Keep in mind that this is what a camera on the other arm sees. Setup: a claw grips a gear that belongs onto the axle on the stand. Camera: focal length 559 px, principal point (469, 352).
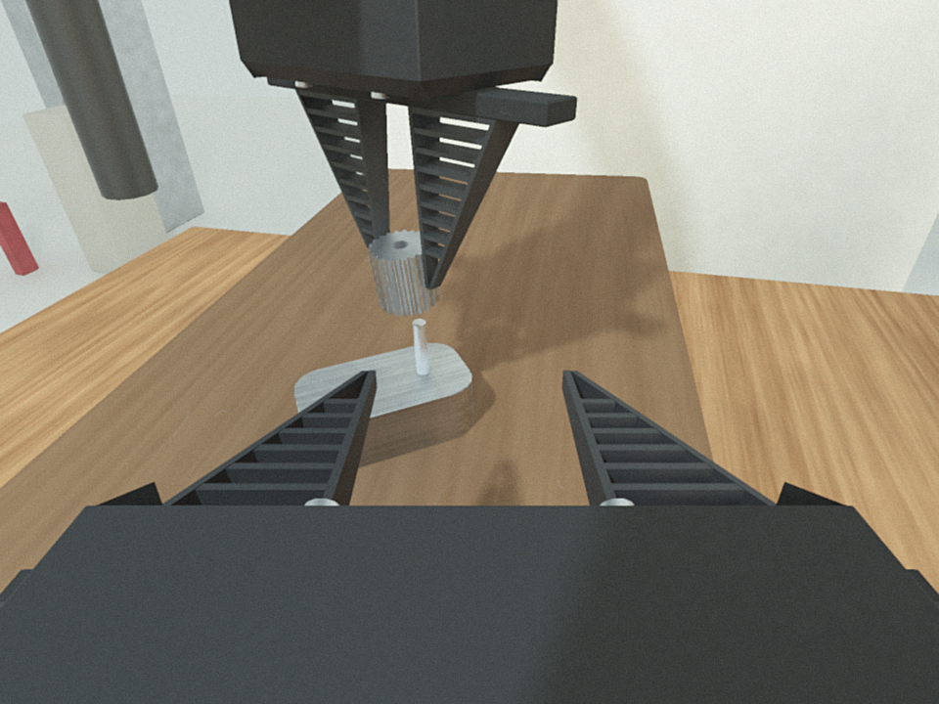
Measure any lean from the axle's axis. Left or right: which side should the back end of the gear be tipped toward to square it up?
Right

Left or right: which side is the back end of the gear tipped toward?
Left

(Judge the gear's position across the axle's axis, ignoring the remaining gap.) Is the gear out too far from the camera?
Yes

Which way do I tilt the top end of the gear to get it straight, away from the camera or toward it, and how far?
Away from the camera, 4 degrees

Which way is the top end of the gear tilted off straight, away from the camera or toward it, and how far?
Toward the camera, 4 degrees

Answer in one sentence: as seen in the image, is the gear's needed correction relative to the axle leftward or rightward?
Its needed correction is rightward.

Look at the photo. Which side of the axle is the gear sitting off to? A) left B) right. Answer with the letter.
A
